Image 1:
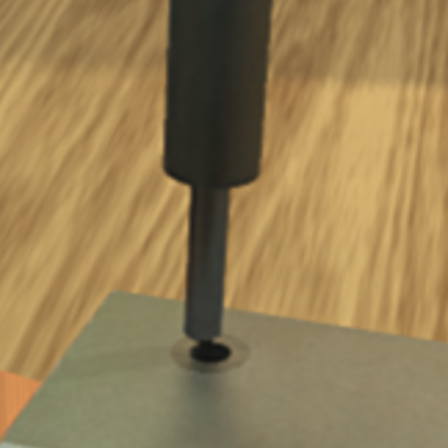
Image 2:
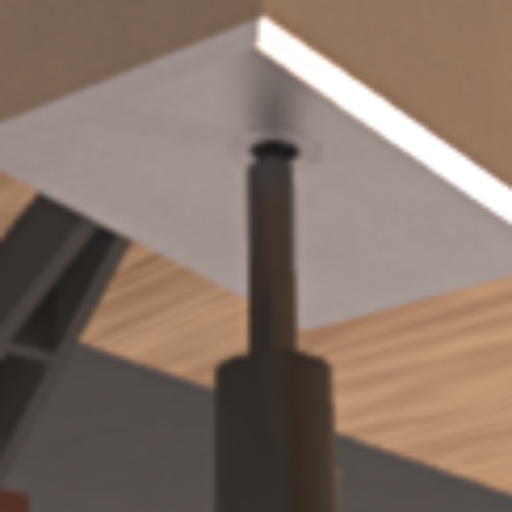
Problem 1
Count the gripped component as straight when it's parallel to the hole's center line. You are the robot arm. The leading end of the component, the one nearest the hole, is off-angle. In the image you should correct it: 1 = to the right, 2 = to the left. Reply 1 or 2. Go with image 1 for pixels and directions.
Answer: 1

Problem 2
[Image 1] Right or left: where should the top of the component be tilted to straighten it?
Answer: left

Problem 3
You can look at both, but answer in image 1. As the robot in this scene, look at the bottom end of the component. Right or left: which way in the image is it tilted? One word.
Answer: left

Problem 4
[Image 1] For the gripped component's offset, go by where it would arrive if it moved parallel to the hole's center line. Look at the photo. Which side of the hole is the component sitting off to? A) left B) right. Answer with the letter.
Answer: A

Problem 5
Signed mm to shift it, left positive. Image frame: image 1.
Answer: -0.8 mm
